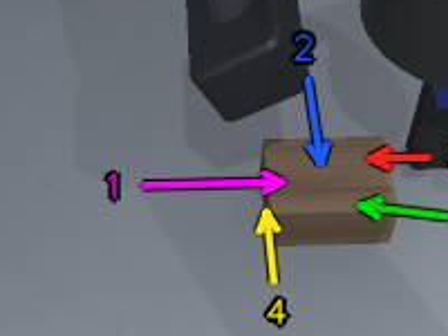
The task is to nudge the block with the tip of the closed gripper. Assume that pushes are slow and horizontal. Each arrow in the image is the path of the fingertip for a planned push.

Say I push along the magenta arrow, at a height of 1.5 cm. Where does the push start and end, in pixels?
From [144, 185] to [281, 181]

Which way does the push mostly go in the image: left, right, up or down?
right

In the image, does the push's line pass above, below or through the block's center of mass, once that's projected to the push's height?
Through it

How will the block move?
It slides along with almost no turn.
